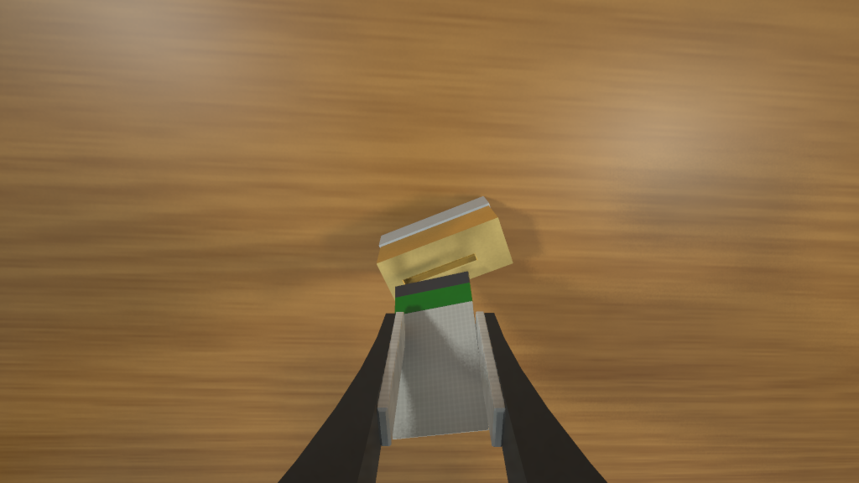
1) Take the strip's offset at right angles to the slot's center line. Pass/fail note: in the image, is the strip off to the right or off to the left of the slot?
Off to the left
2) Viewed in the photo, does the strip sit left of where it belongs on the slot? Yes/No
Yes
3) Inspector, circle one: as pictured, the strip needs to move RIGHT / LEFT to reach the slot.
Right
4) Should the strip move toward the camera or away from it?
away
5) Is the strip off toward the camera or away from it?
toward
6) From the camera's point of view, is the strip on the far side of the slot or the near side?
The near side
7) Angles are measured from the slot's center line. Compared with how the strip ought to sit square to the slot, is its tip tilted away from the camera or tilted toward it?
Toward it
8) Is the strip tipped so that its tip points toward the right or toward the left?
Its tip points toward the right.
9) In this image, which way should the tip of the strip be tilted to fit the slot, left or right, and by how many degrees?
Left, 4 degrees
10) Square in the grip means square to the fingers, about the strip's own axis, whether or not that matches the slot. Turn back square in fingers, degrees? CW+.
+17°
